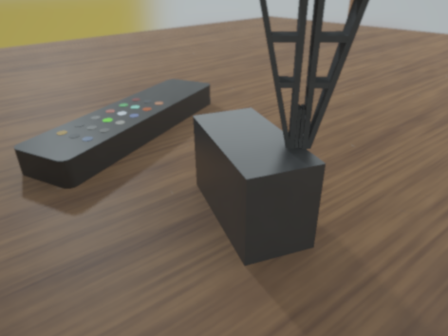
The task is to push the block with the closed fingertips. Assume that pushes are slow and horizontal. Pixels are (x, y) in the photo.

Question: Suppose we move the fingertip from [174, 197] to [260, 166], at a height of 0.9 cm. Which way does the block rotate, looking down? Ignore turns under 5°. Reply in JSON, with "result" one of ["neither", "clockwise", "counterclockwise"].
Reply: {"result": "clockwise"}
